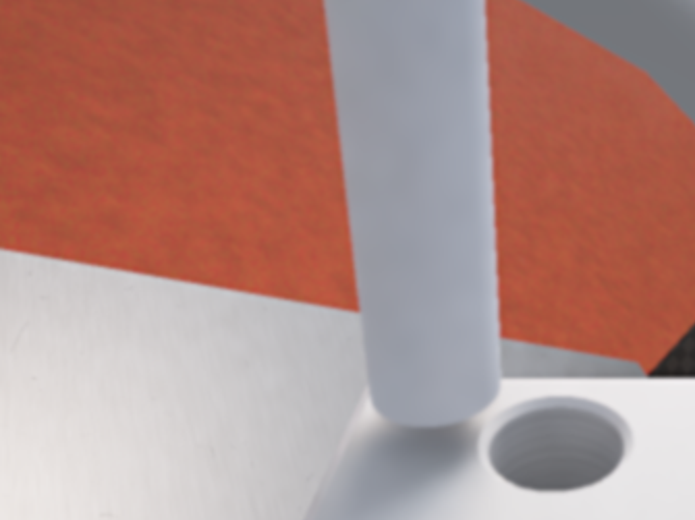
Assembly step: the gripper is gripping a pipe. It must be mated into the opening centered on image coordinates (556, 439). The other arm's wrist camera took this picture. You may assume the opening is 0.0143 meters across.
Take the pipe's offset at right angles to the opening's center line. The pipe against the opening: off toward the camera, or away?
away

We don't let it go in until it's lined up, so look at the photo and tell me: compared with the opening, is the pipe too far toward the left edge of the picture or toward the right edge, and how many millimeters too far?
Toward the left edge, 12 mm
